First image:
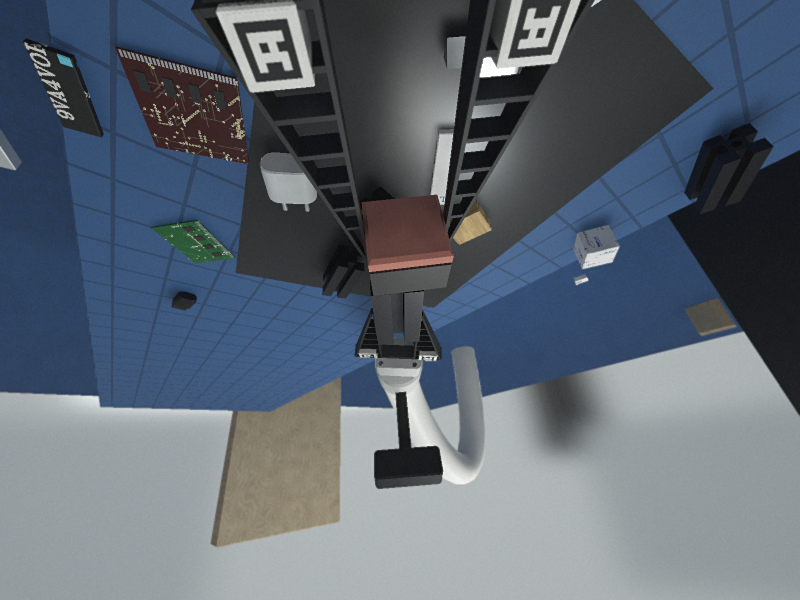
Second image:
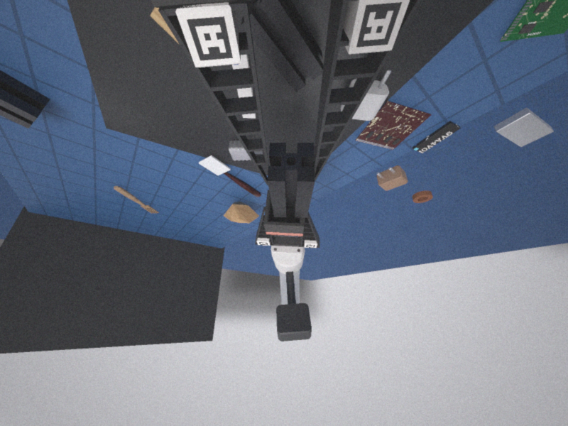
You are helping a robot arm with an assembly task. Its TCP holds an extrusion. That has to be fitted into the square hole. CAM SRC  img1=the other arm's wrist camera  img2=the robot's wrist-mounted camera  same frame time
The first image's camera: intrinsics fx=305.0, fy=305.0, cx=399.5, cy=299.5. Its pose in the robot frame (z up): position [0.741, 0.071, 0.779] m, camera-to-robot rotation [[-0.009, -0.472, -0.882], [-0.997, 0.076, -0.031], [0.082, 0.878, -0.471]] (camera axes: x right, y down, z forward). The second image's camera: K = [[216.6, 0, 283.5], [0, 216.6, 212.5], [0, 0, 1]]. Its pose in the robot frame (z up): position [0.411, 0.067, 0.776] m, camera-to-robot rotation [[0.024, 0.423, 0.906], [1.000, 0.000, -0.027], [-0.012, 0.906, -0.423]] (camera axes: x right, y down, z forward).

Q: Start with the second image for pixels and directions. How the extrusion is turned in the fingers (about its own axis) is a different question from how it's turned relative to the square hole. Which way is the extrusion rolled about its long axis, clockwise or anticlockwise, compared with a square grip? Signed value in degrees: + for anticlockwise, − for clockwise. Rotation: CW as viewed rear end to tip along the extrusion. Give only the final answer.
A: -8

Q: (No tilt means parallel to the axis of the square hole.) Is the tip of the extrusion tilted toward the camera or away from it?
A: away

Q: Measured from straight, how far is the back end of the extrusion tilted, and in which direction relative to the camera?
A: 4°, toward the camera

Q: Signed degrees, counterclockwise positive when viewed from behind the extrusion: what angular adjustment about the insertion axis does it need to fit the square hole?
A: -2

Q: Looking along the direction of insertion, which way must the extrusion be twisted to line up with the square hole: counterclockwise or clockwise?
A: clockwise

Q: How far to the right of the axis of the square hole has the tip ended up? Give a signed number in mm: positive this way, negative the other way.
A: 5.6

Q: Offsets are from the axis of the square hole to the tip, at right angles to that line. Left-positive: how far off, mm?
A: -5.6 mm

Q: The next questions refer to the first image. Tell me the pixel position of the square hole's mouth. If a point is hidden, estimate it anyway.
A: x=404, y=261

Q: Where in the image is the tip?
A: x=395, y=272

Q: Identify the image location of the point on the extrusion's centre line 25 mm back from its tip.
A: x=396, y=295

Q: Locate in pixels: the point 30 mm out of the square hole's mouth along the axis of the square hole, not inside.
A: x=404, y=288

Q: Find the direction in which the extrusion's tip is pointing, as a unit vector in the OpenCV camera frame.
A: [-0.01, -0.53, -0.85]

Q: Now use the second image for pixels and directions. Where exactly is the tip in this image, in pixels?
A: x=290, y=202

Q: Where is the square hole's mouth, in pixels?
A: x=285, y=207

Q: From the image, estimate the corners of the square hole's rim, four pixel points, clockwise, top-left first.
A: x=271, y=193, x=300, y=194, x=299, y=222, x=268, y=220

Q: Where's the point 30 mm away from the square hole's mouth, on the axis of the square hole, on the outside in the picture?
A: x=284, y=191

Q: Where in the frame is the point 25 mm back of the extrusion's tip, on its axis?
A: x=290, y=190

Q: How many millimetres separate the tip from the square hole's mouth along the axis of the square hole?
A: 9.9 mm

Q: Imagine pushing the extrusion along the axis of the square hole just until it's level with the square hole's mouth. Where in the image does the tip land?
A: x=290, y=207

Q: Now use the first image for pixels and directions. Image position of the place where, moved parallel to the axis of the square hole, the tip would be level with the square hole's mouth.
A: x=394, y=262

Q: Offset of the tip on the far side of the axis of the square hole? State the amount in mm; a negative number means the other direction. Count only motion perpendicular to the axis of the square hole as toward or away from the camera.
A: -0.5
